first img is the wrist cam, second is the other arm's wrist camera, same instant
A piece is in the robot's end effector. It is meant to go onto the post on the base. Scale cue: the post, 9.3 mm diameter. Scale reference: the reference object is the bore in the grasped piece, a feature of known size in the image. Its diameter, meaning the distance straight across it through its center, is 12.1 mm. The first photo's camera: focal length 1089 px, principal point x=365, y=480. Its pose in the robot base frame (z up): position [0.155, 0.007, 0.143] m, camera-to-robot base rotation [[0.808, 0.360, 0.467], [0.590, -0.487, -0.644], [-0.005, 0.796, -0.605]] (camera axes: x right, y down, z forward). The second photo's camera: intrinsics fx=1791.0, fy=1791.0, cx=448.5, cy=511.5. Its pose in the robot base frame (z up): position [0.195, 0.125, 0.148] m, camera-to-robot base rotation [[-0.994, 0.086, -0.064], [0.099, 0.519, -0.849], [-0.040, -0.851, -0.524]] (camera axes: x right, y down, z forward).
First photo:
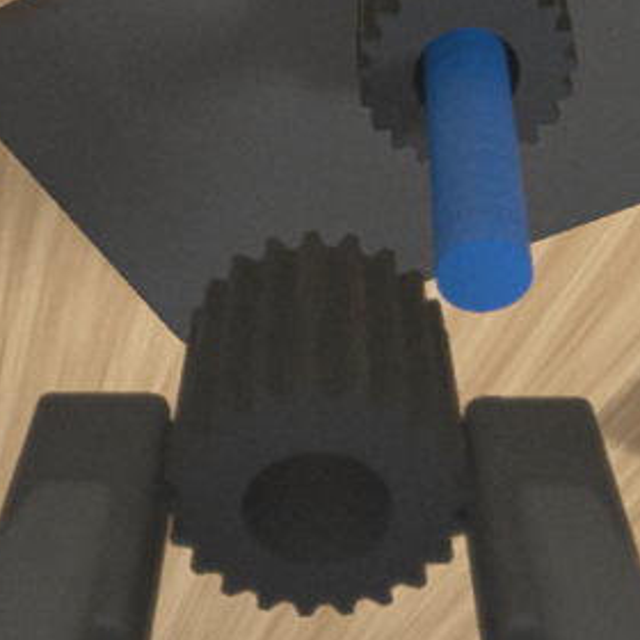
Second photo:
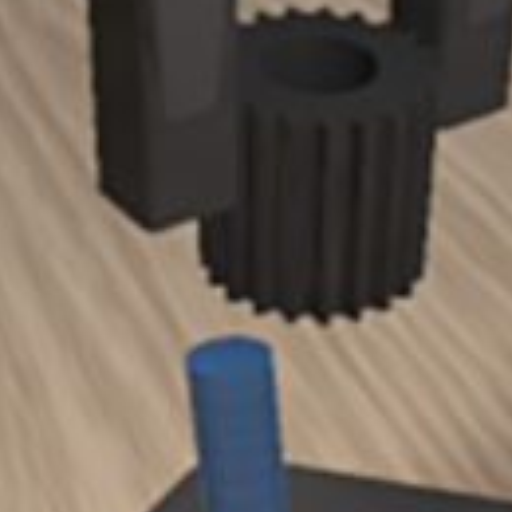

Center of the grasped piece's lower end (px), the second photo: x=312, y=258
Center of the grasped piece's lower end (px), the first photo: x=319, y=348
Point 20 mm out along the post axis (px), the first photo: x=499, y=441

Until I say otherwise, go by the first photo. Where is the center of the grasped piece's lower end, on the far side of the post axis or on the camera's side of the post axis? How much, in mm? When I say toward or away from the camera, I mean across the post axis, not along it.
4.6 mm to the far side

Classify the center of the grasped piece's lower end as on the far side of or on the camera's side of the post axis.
Far side
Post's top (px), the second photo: x=228, y=355
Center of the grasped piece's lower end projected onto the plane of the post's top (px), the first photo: x=320, y=316
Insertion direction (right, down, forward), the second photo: [0.04, 0.85, 0.52]

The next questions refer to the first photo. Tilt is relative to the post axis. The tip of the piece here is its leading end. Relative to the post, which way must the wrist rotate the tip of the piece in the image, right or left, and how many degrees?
Right, 2 degrees

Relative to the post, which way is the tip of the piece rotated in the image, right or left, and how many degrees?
Left, 2 degrees
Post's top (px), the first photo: x=484, y=277
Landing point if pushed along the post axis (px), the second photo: x=315, y=293
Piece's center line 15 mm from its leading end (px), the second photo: x=316, y=137

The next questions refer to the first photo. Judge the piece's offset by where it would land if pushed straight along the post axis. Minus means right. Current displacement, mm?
15.8 mm

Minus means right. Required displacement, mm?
-15.8 mm

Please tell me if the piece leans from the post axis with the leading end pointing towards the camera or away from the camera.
Away

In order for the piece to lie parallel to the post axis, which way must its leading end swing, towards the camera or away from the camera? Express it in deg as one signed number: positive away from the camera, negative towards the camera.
-12
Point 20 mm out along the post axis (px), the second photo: x=206, y=171

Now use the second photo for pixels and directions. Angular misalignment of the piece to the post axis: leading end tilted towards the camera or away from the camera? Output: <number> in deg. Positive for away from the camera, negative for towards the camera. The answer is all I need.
11

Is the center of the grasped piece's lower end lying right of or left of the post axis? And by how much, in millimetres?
9.9 mm right

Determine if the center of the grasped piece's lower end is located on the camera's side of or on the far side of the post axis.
Far side
